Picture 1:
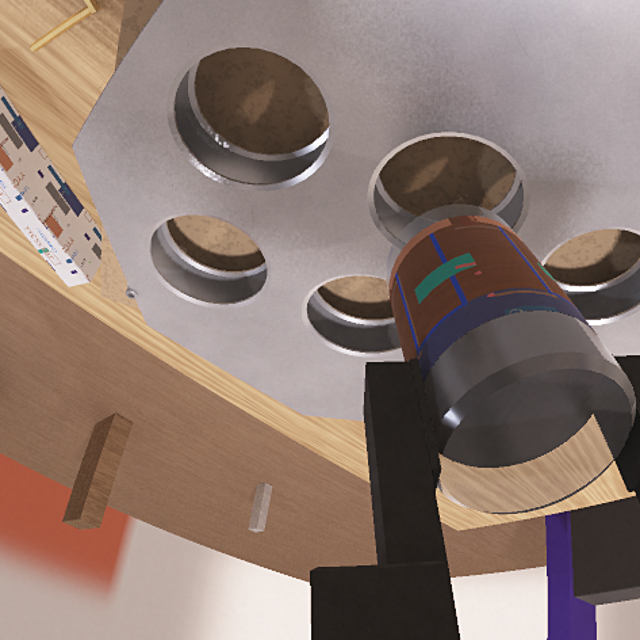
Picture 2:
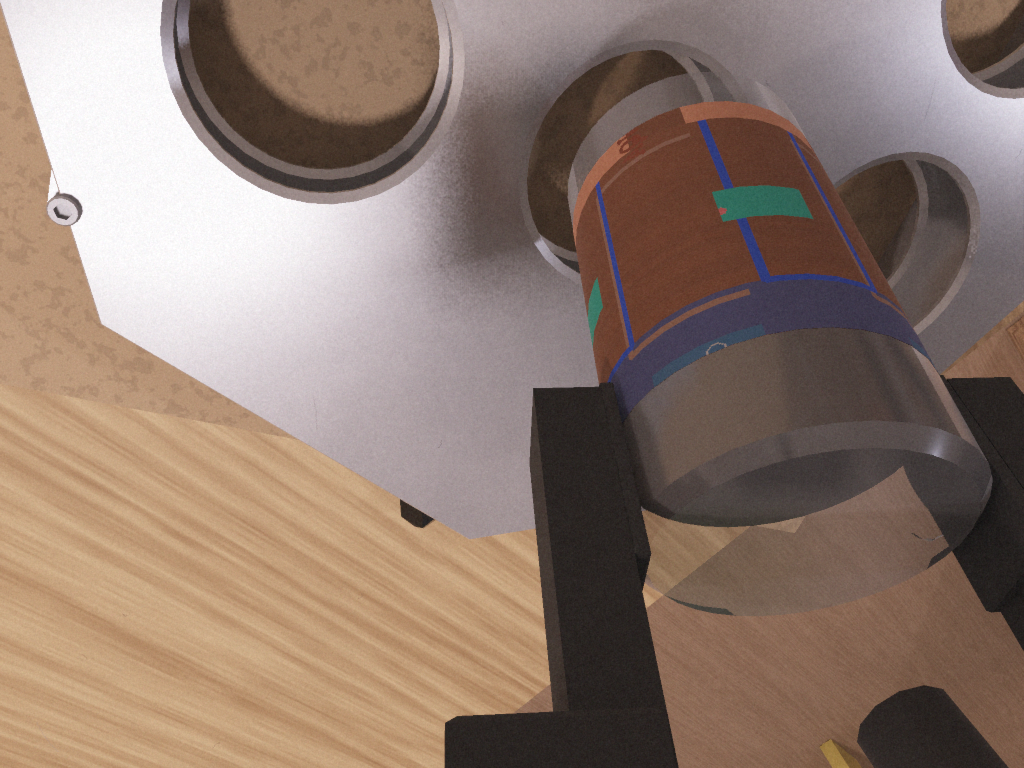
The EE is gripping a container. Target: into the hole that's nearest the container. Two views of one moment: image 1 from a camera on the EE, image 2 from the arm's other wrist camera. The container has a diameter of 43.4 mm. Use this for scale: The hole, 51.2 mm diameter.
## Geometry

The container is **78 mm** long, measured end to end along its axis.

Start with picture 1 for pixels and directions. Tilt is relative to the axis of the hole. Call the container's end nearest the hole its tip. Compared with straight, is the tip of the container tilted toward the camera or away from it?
The tip is tilted 17.3° away from the camera.
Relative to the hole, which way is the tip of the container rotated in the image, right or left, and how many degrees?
Left, 12.2 degrees
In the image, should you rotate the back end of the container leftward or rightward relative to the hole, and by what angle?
Leftward, 12.2°
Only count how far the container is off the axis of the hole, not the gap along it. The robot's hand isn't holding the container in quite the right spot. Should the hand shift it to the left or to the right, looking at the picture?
It should shift it to the left.
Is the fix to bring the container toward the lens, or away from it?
Toward the lens, 6 mm.
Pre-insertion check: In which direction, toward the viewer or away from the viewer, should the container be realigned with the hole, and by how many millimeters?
Toward the viewer, 6 mm
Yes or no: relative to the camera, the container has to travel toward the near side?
Yes
